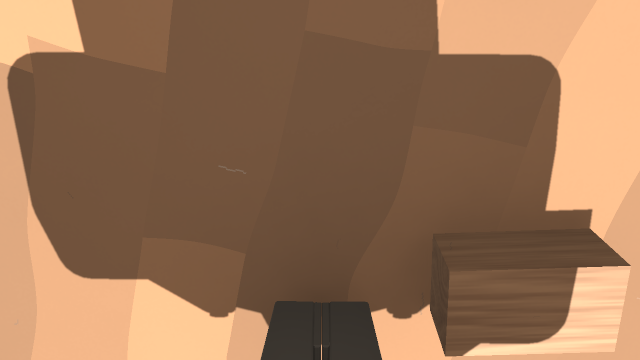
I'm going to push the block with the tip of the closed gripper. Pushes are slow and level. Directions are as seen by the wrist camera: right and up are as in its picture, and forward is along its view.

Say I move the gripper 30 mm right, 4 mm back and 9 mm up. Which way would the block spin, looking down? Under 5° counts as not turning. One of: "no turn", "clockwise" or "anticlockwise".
no turn
